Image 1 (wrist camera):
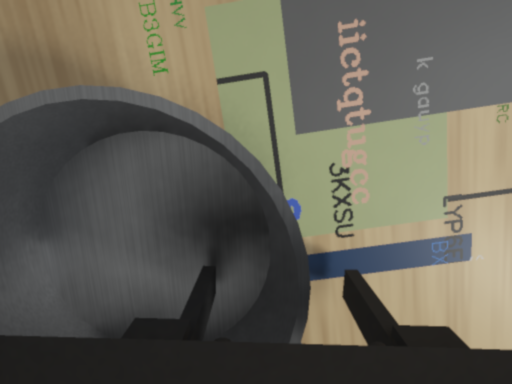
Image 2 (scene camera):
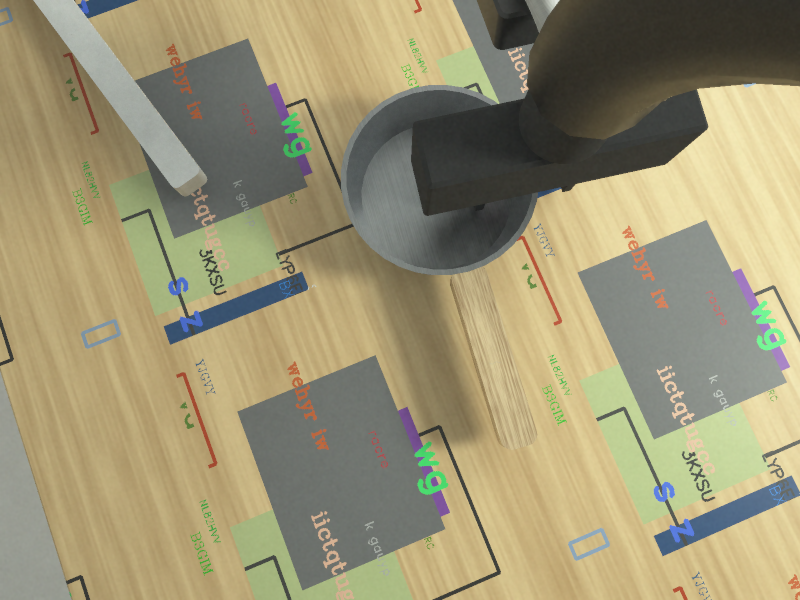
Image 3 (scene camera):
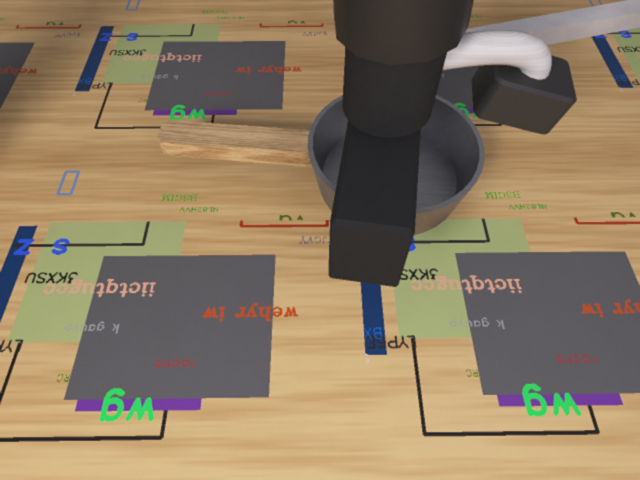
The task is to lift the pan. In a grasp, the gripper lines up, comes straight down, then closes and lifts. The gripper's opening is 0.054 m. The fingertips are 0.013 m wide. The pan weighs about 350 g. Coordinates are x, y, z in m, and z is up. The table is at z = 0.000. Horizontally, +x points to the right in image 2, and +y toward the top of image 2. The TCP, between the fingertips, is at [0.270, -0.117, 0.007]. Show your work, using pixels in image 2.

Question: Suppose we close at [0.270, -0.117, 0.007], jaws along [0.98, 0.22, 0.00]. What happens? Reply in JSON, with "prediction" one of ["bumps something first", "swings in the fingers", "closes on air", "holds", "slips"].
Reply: Open fingertips: [480, 201] and [559, 183]
Their height above the table: 0.007 m
Way in: clear.
The fingers overlap it by 0.031 m from their tips.
Width at the pads: 0.012 m
Once gripped, the pads press on it about 10° from head-on.
Weight: about 350 g
Center of mass: [441, 204], 0.054 m horizontally from the middle of where it's gripped
That's more twist than the pads can resist.
Answer: {"prediction": "swings in the fingers"}
